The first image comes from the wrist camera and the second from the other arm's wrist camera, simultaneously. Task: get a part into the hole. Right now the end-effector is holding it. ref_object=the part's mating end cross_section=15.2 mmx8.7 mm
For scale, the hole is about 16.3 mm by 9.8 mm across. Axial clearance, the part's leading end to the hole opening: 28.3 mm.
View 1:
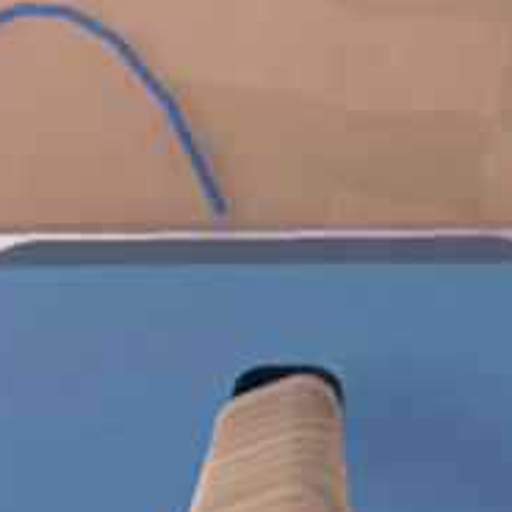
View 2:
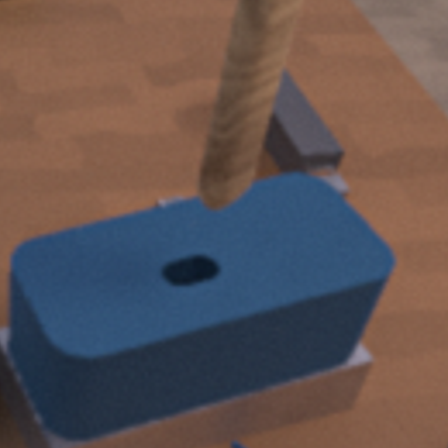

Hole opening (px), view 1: (287, 399)
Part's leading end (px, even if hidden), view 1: (278, 413)
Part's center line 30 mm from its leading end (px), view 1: (271, 482)
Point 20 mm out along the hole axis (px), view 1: (285, 433)
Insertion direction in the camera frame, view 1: [0.06, 0.10, 0.99]
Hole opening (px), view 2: (190, 270)
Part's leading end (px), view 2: (220, 199)
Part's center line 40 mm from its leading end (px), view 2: (256, 53)
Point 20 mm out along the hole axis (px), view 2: (203, 214)
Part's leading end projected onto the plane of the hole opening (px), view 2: (200, 281)
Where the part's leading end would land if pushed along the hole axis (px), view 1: (283, 368)
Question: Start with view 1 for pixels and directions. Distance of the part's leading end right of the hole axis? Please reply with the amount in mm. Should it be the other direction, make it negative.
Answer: -1
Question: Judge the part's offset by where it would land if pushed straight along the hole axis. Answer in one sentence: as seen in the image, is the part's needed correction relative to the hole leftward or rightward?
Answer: Its needed correction is rightward.
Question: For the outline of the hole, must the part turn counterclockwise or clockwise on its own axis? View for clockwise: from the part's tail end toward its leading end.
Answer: Clockwise
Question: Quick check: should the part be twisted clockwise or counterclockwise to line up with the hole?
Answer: clockwise
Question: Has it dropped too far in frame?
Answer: No
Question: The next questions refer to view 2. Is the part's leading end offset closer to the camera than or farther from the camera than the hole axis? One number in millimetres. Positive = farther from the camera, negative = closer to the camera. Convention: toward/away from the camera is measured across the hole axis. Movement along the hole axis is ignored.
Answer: -3
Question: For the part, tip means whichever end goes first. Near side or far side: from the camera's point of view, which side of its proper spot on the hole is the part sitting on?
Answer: Near side
